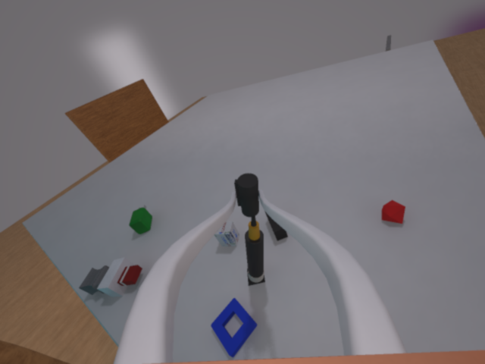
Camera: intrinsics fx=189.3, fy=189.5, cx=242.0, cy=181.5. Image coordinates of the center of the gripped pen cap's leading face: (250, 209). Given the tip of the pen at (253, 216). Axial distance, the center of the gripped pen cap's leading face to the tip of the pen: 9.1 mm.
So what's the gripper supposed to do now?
Swing the gripped pen cap's tail end 8.2 degrees away from the camera, pivoting on its leading end. Shift the gripped pen cap 2.3 mm right and 0.6 mm away from the camera. Then push it straight on.
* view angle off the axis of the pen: 42.7 degrees
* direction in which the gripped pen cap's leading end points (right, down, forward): [0.08, 0.70, 0.71]
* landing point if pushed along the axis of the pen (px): (250, 217)
